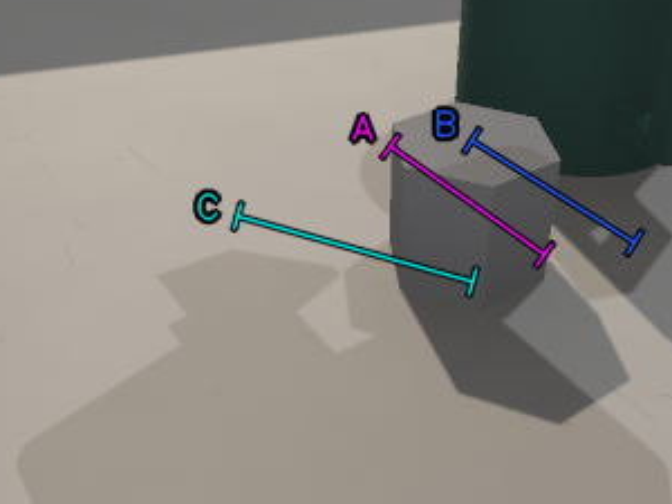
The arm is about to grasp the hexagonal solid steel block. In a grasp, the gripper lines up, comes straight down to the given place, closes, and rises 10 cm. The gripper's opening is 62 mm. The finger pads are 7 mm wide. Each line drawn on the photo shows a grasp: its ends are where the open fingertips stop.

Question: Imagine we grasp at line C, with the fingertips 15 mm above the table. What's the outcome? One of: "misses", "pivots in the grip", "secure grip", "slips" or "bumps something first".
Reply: misses
